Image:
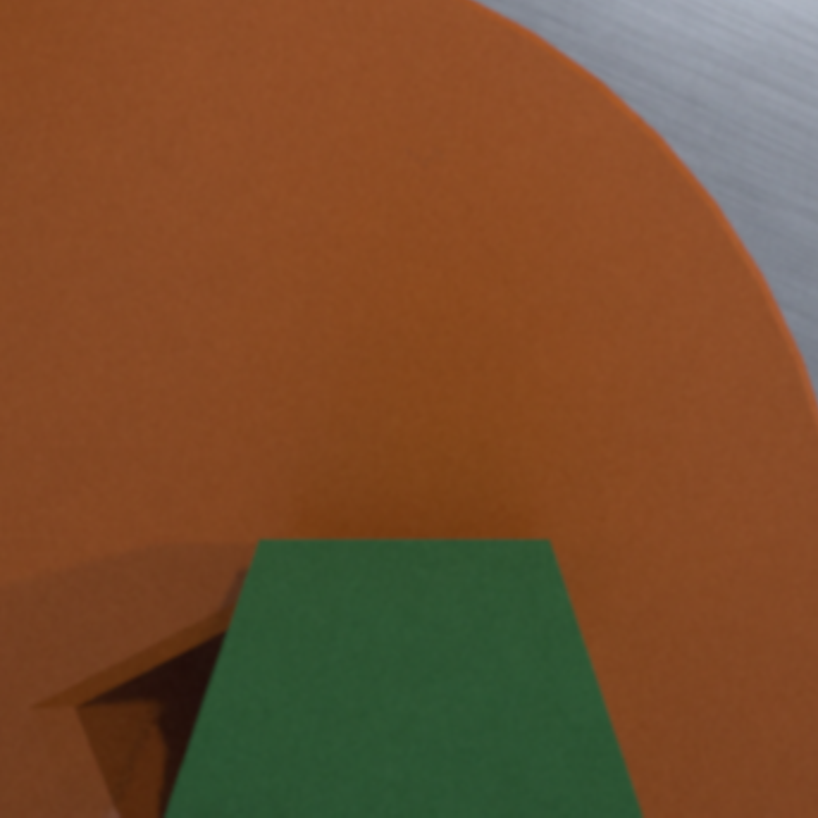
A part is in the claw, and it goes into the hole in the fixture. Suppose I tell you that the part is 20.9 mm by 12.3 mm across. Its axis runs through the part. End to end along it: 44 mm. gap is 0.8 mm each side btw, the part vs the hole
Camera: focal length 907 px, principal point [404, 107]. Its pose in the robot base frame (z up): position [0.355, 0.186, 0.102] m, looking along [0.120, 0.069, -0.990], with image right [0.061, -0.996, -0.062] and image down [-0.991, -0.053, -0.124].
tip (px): [404, 622]
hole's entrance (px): [235, 743]
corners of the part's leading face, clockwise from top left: [259, 537], [549, 537], [549, 707], [259, 707]
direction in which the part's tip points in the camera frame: [0.00, 0.00, 1.00]
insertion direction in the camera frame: [0.06, 0.12, 0.99]
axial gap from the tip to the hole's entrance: 2.6 mm
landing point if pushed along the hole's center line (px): [406, 607]
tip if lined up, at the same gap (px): [226, 764]
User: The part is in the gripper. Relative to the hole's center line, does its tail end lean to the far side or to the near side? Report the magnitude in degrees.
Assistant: 6 degrees to the far side
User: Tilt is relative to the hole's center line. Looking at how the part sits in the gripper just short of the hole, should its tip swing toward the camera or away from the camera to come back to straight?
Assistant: Its tip should swing 6° away from the camera.
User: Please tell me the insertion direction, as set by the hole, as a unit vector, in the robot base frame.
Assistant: [0.00, 0.00, -1.00]
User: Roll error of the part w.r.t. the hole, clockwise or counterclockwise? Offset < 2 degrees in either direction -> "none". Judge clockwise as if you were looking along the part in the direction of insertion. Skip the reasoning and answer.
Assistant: clockwise
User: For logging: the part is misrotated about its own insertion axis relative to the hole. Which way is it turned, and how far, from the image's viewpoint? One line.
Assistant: clockwise 27 degrees
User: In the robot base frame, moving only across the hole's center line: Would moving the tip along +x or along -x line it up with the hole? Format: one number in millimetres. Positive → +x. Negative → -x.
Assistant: -10.7
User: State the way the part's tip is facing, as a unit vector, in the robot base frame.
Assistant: [0.12, 0.07, -0.99]
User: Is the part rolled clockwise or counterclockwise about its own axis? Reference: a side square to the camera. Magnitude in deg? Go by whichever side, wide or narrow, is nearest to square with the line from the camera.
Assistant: 0 degrees
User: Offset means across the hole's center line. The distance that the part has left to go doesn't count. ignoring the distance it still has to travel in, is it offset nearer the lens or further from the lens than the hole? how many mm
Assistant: nearer the lens, 13.3 mm
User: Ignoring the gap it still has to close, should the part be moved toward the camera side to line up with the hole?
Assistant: No
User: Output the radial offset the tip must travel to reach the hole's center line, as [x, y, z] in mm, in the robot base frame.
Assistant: [-10.7, 12.2, 0.0]
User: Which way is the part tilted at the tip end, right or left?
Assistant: Left
